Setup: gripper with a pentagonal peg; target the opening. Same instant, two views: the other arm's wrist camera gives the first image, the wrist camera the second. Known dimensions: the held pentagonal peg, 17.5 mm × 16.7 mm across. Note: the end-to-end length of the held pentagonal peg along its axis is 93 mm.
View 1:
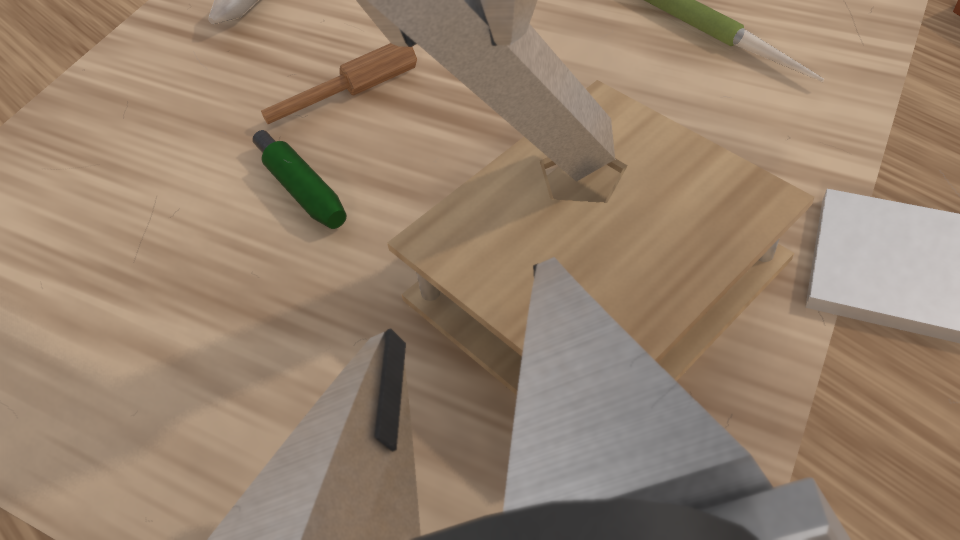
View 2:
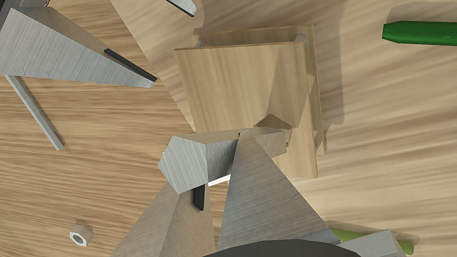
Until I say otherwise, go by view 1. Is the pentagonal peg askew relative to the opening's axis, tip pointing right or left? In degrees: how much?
21° right

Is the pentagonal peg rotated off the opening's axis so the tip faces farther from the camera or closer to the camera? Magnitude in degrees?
24° farther

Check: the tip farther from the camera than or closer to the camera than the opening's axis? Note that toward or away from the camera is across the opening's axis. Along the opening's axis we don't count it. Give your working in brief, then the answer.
View 1: tip at (584, 146), opening at (582, 173)
View 2: tip at (271, 142), opening at (273, 131)
Let g be the gap along the axis, d the offset away from view 1's camera, and s the offset to the right in view 1
s ≈ 0.4 mm
In view 1 it looks 6.7 mm out along the axis: 0.69 g + 0.72 d = 6.7
In view 2 it looks 1.8 mm across the axis (right is positive): 0.94 d - 0.35 s = 1.8
Solving: g = 7.6 mm, d = 2.1 mm
=> Farther

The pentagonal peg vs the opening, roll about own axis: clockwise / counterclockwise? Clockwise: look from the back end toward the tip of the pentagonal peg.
Counterclockwise
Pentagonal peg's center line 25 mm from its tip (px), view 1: (543, 105)
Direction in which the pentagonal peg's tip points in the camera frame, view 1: [0.47, 0.22, 0.85]
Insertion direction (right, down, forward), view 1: [0.08, 0.60, 0.79]
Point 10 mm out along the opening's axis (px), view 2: (267, 142)
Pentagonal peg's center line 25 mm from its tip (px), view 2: (256, 146)
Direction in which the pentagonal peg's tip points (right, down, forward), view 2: [0.38, -0.03, 0.92]
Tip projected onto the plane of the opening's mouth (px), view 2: (275, 134)
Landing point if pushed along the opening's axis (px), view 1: (583, 167)

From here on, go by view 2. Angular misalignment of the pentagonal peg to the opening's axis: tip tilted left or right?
Right

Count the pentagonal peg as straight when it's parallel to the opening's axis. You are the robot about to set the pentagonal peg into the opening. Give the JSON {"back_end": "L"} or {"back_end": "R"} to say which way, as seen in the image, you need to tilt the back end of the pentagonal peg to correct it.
{"back_end": "R"}

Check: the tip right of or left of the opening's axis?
Right
